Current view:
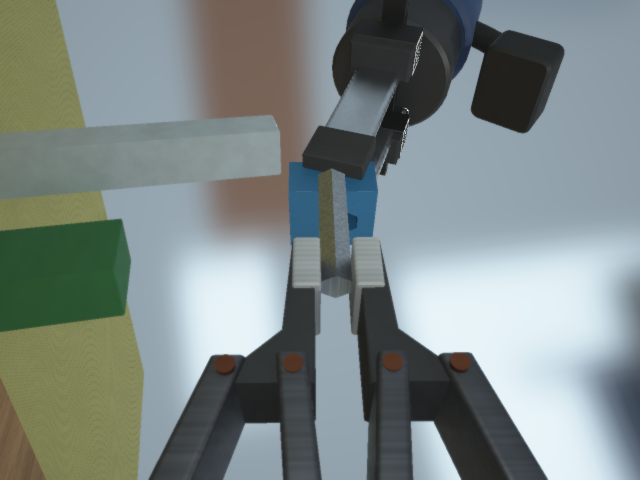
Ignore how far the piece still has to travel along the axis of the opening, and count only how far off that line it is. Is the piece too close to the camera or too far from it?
Too close
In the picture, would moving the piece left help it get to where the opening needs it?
No
